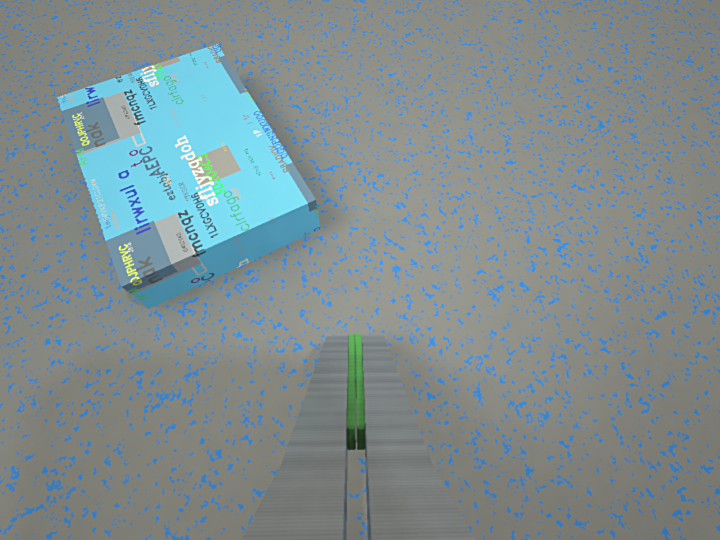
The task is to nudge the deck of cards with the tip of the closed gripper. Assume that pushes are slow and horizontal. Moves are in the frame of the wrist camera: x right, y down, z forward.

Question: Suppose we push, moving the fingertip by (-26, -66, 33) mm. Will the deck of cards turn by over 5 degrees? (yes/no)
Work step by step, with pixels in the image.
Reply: The push goes from (355, 343) to (283, 142).
In the image, it goes mostly up.
The center of mass is at (186, 162). Projected to the push's height, it's at (183, 155).
The push's line passes right of the center of mass.
Pushing up, right of the center of mass, turns it counterclockwise.
Answer: yes

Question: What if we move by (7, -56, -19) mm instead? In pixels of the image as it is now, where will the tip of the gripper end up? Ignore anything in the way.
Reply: (386, 117)

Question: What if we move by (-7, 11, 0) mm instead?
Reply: (331, 381)

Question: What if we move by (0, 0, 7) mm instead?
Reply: (355, 338)
